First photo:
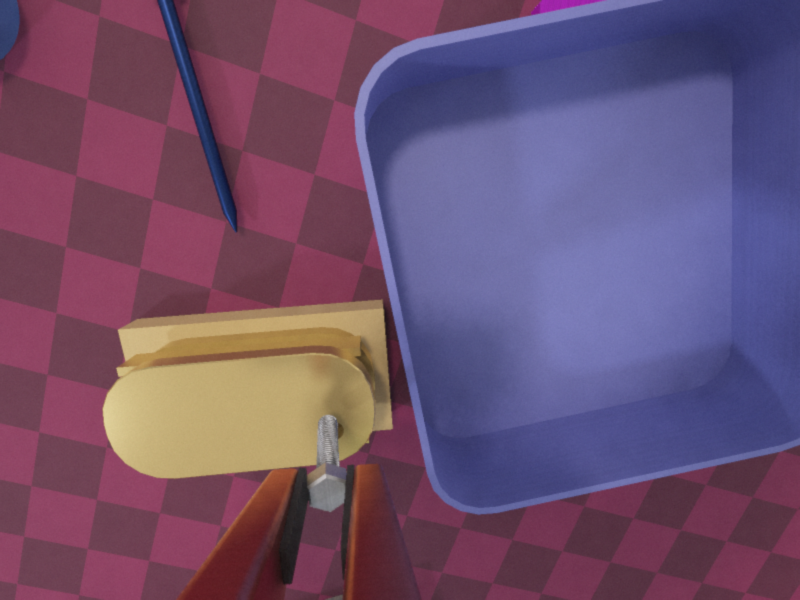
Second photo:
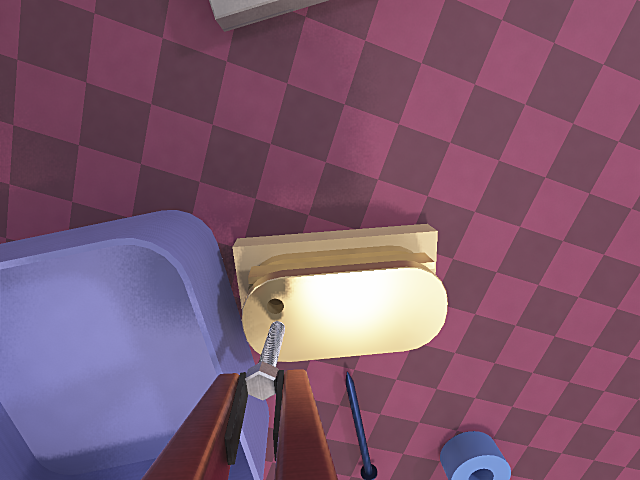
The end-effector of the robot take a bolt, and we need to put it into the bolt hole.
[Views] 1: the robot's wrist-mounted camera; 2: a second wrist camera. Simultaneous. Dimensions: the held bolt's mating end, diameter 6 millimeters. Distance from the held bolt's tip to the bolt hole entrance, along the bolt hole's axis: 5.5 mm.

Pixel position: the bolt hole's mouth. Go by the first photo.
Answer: (333, 430)
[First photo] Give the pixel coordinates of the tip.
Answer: (327, 422)
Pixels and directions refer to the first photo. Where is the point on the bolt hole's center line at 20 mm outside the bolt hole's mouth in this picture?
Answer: (327, 470)
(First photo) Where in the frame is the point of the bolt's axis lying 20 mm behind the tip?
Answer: (327, 462)
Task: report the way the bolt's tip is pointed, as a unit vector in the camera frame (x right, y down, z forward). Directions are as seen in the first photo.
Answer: [-0.17, -0.25, 0.95]
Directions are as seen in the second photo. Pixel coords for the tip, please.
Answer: (277, 327)
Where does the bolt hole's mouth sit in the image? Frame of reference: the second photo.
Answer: (275, 306)
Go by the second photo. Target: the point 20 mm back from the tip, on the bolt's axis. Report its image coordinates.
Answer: (268, 360)
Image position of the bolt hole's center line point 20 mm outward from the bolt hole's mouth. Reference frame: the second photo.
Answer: (271, 335)
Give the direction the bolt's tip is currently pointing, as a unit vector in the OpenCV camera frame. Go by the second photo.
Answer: [0.04, -0.30, 0.95]
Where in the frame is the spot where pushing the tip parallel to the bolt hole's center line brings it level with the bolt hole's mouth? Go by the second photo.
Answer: (278, 319)
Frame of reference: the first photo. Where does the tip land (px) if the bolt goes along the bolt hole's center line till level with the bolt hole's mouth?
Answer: (329, 413)
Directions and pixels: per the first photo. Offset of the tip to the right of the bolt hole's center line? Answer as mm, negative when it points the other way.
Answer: -2.2
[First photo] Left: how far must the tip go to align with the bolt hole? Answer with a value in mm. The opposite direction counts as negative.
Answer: -2.2
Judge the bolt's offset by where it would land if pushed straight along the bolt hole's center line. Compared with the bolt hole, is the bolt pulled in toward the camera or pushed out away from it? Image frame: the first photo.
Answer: Pulled in
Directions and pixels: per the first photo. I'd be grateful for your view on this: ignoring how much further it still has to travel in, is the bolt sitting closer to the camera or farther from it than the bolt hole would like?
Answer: closer
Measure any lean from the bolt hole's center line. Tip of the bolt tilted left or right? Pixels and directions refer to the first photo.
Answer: Left
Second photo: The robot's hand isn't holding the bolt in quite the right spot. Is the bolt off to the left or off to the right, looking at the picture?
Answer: It's off to the right.
